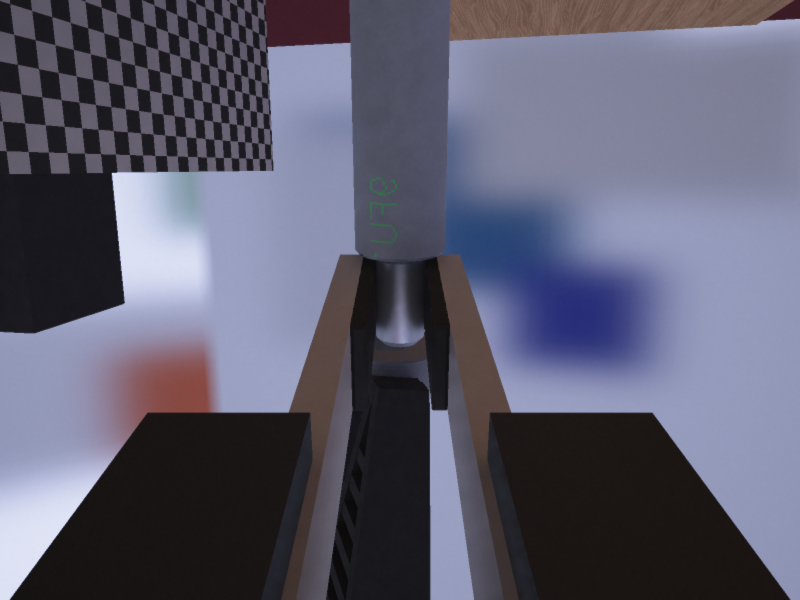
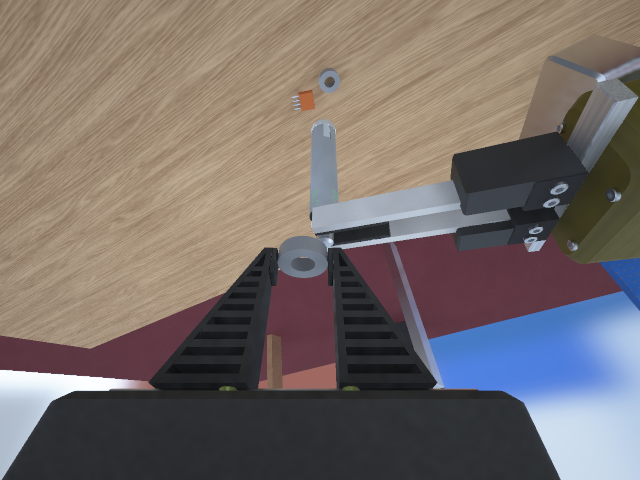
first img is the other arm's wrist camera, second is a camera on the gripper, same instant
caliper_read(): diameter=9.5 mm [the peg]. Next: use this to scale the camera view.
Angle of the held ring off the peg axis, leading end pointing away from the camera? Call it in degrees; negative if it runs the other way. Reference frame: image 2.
5.7
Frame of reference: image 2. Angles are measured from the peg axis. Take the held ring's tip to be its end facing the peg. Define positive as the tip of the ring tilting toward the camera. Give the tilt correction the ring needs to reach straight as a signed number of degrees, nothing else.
5.7
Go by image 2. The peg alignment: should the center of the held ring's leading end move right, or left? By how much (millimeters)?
11.0 mm right
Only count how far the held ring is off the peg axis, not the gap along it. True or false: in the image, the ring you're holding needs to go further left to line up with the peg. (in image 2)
False
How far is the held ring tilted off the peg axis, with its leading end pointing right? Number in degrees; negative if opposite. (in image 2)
0.0
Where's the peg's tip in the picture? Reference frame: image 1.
x=399, y=340
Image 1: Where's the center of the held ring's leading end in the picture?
x=382, y=340
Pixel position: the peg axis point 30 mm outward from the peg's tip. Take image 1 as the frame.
x=399, y=470
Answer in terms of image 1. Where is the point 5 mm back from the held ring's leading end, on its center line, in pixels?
x=380, y=361
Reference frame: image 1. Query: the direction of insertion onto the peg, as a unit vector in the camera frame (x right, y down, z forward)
[0.00, -0.95, -0.32]
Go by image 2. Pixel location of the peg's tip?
x=324, y=245
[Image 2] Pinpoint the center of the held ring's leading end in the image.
x=303, y=251
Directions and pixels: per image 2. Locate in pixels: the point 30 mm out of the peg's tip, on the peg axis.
x=325, y=299
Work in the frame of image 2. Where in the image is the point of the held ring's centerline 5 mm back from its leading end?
x=303, y=259
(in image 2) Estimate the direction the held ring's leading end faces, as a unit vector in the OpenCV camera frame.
[0.00, -0.77, 0.64]
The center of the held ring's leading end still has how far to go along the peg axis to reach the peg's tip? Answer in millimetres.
4.1 mm
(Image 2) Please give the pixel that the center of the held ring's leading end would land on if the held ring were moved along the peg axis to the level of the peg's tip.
x=303, y=244
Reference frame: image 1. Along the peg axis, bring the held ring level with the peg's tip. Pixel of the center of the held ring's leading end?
x=382, y=322
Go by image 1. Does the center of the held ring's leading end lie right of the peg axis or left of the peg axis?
left
